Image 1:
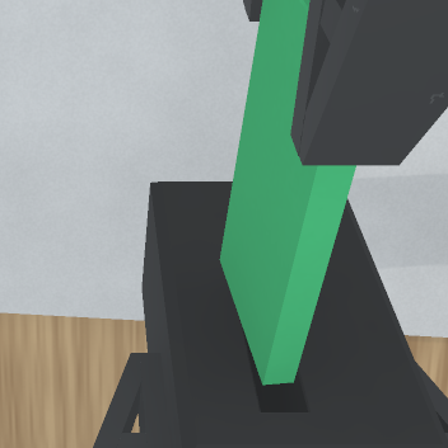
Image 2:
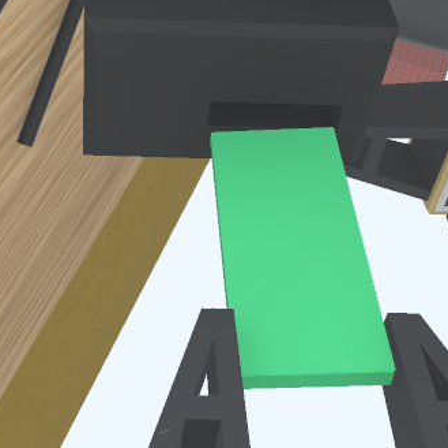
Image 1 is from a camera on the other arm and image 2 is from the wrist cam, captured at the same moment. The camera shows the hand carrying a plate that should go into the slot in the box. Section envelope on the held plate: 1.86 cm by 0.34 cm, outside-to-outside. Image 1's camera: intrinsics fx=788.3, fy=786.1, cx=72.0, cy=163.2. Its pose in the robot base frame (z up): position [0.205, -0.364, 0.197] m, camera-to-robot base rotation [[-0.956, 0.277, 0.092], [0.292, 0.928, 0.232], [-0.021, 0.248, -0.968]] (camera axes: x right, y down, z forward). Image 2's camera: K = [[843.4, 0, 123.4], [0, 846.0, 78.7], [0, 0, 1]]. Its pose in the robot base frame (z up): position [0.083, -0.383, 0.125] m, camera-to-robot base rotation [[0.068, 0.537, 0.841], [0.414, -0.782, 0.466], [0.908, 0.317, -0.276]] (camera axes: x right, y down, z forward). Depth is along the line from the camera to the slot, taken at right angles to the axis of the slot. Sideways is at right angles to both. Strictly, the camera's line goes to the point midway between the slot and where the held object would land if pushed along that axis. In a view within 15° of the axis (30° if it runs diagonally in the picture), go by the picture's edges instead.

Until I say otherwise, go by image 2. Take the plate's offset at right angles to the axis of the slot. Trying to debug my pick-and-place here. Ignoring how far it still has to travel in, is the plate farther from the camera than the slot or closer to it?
Farther
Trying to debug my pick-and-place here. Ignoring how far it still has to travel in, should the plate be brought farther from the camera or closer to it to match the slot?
Closer
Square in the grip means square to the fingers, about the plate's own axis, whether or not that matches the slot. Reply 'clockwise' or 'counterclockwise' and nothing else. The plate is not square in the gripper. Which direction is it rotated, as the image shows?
counterclockwise
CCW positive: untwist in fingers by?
-6°
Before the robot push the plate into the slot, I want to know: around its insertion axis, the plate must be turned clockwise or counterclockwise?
Clockwise
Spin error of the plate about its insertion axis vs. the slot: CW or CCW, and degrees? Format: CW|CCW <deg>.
CCW 6
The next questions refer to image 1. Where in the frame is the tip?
x=253, y=317
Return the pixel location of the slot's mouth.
x=266, y=335
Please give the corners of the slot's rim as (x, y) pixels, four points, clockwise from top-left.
x=231, y=272, x=271, y=272, x=308, y=411, x=261, y=411
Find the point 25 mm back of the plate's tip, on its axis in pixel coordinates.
x=290, y=146
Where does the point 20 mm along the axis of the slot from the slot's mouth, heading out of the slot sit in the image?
x=297, y=209
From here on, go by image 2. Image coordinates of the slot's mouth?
x=274, y=116
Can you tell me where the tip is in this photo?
x=271, y=136
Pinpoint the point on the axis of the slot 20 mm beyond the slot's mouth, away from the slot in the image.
x=293, y=218
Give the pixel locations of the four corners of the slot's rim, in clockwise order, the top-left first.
x=211, y=102, x=343, y=106, x=336, y=130, x=207, y=126
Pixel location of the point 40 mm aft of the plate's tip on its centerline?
x=313, y=378
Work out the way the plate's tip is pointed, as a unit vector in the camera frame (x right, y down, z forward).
[0.00, -0.66, 0.75]
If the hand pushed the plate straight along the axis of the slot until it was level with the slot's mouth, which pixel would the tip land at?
x=269, y=124
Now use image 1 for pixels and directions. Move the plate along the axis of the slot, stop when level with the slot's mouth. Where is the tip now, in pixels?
x=250, y=331
